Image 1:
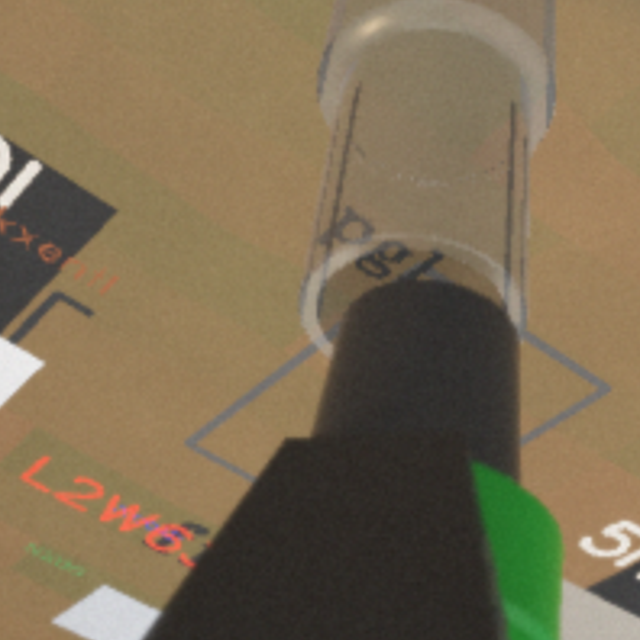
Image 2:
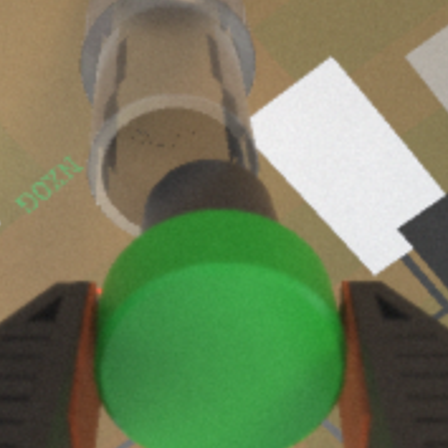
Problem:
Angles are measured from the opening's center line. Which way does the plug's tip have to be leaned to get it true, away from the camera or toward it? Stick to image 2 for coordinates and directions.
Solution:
Toward

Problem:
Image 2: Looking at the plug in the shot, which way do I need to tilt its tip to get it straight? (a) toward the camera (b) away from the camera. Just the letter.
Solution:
a

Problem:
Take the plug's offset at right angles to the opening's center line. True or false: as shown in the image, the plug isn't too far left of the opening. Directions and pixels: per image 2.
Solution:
True

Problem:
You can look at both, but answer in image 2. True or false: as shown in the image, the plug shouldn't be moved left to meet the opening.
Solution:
False

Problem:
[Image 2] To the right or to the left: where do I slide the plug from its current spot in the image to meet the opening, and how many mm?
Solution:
To the left, 5 mm

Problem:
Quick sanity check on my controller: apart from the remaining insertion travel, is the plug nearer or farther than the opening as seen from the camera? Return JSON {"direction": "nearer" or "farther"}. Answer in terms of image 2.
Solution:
{"direction": "farther"}

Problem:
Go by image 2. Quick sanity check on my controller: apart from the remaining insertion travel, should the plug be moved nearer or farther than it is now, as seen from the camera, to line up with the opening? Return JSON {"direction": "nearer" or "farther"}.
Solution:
{"direction": "nearer"}
